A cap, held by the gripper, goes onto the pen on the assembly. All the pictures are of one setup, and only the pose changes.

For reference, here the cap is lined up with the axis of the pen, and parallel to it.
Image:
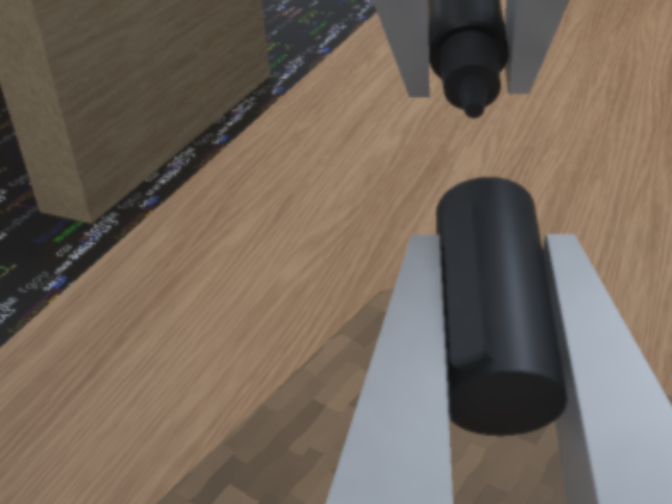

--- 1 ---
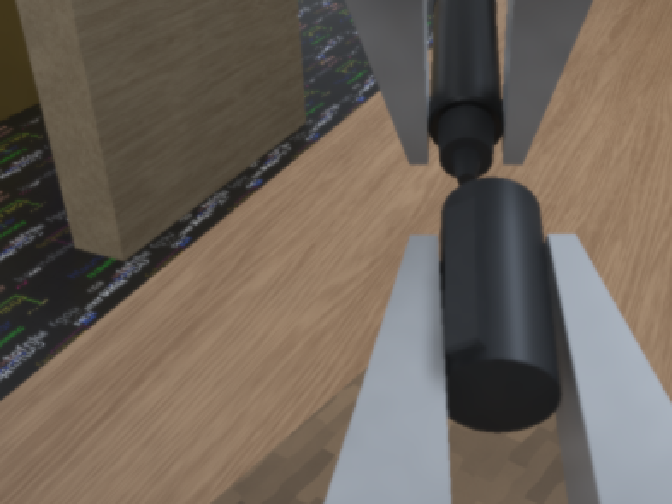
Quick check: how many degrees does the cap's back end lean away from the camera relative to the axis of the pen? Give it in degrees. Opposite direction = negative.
0
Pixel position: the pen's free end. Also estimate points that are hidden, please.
[466, 180]
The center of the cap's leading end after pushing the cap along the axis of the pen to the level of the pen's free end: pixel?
[486, 124]

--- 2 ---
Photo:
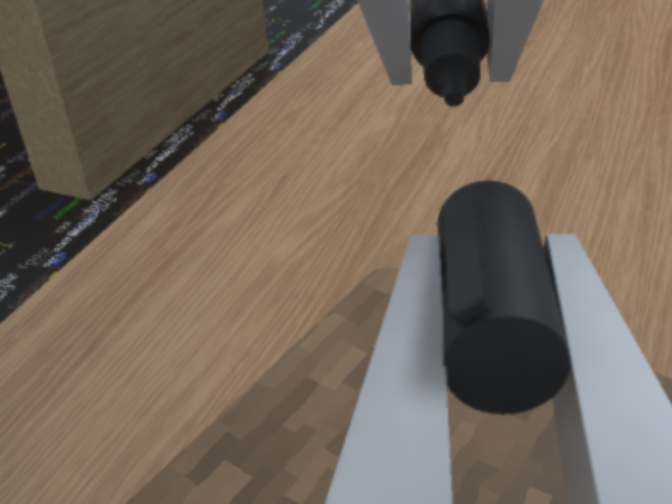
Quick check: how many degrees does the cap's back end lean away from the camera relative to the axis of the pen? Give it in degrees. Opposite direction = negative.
-17
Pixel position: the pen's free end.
[454, 99]
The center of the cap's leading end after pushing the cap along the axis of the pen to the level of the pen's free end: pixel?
[474, 106]

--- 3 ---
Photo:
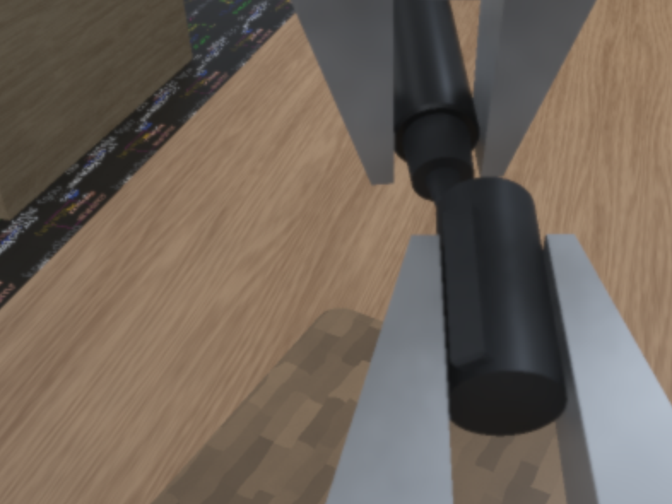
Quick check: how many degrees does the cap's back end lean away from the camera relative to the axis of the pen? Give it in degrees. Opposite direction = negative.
-3
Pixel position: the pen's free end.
[448, 209]
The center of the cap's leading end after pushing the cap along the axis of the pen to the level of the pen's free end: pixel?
[482, 198]

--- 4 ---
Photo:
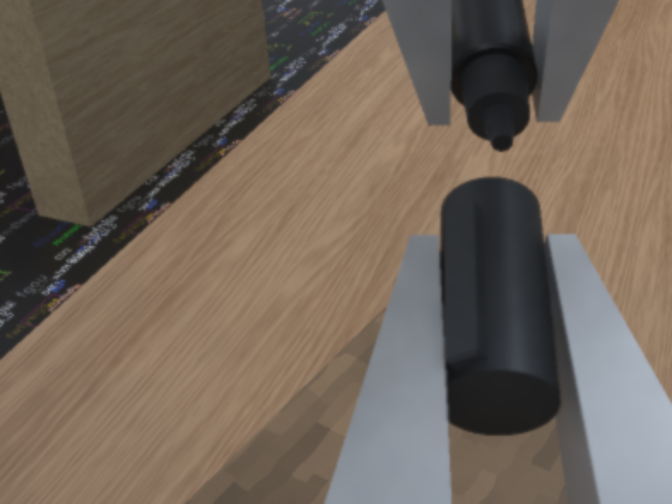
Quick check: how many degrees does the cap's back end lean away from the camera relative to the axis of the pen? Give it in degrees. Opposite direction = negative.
-1
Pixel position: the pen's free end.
[502, 143]
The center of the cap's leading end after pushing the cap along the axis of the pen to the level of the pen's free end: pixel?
[485, 166]

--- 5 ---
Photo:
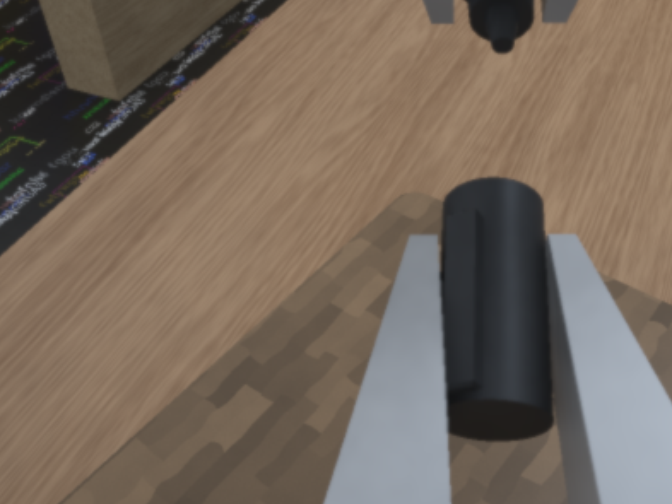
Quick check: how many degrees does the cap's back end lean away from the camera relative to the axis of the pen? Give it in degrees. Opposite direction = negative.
2
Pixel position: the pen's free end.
[502, 45]
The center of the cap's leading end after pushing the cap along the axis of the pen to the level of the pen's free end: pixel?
[489, 103]

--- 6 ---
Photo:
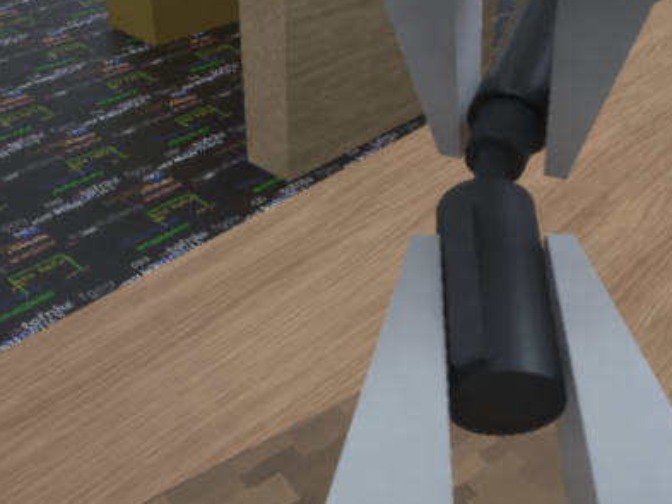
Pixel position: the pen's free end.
[483, 186]
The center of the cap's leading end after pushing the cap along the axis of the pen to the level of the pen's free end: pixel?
[496, 183]

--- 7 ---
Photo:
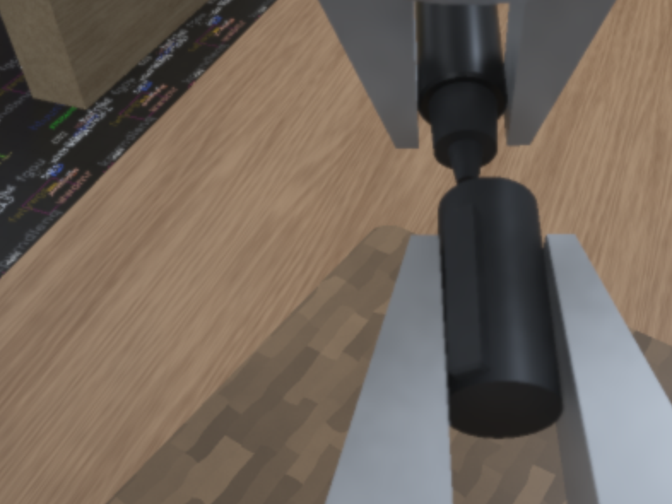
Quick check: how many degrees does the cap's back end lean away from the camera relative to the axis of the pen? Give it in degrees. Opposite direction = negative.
-6
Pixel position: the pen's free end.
[467, 183]
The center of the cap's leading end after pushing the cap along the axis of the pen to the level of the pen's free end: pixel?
[485, 183]
